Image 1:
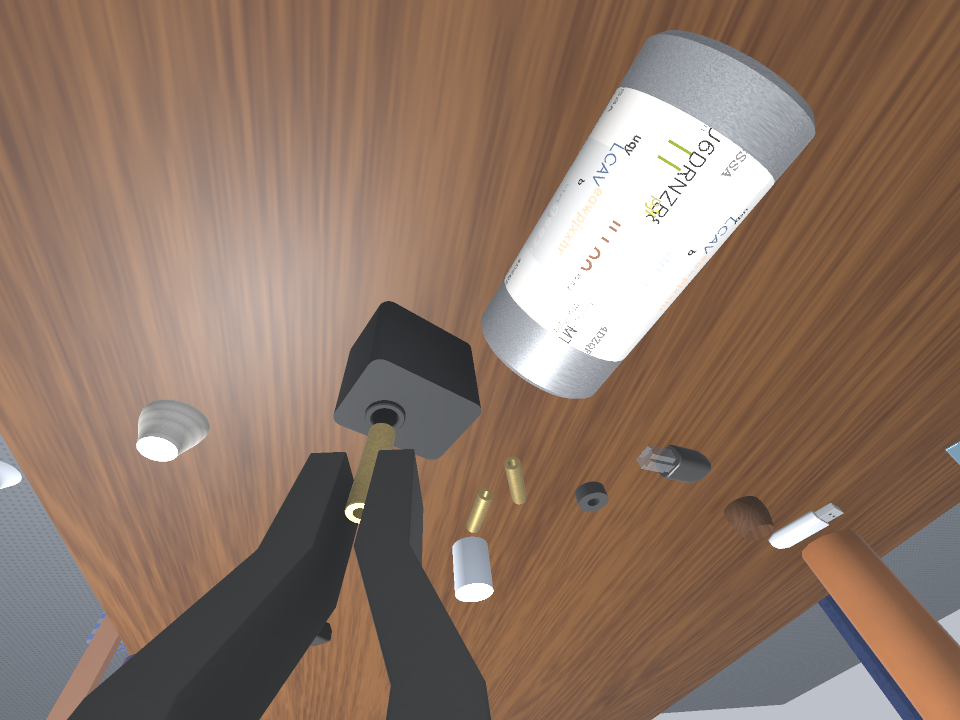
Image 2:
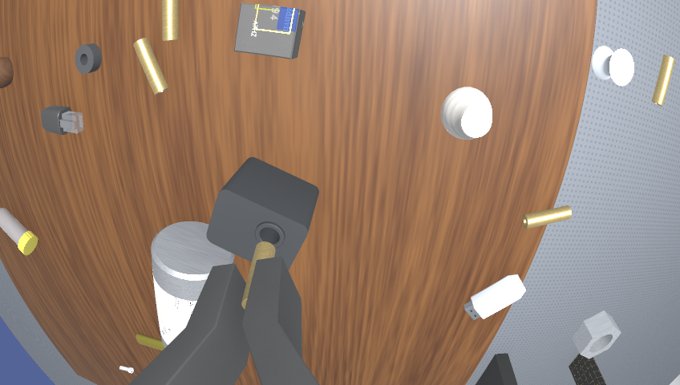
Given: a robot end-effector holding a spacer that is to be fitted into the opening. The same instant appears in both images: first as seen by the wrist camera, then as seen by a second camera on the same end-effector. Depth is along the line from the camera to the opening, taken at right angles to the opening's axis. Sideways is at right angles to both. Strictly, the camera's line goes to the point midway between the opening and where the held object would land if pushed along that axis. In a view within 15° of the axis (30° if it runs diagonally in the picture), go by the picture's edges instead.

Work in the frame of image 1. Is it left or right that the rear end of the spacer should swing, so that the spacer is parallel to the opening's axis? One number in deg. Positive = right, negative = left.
5.7
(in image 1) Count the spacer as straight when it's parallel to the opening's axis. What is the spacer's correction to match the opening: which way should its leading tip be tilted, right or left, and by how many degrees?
Left, 5.7 degrees
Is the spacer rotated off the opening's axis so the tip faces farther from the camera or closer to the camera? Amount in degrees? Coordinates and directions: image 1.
Farther, 3.8°
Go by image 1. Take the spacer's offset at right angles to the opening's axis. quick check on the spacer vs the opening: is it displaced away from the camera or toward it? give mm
toward the camera, 1.1 mm
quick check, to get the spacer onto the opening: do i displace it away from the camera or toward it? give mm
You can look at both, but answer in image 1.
away from the camera, 1.1 mm
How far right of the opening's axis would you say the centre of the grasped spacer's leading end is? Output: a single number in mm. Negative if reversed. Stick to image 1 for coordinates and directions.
-0.3
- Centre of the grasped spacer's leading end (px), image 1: [382, 433]
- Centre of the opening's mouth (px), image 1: [385, 419]
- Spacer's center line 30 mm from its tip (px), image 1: [361, 511]
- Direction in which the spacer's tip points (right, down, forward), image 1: [-0.02, -0.52, 0.86]
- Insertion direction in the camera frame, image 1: [-0.11, -0.58, 0.80]
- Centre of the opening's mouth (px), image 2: [269, 236]
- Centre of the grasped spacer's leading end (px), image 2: [265, 249]
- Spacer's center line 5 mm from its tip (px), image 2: [263, 257]
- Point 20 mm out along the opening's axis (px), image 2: [256, 266]
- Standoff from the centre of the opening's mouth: 7.6 mm
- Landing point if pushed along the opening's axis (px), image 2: [270, 238]
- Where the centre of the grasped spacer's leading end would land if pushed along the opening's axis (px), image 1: [384, 416]
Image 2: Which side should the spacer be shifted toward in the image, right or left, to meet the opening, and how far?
Left, 0.7 mm
